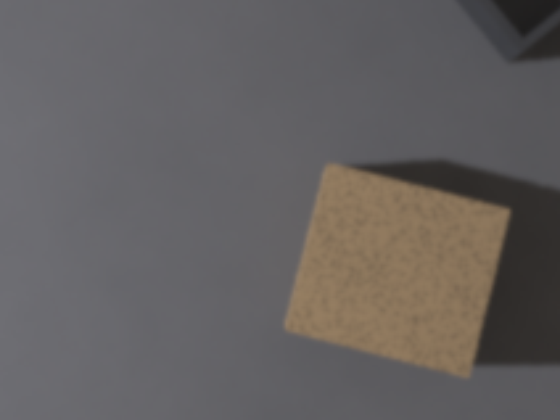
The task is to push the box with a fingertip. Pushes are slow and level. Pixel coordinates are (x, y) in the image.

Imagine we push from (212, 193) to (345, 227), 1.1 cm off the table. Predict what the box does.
It slides, and turns clockwise by about 10° (seen from above).
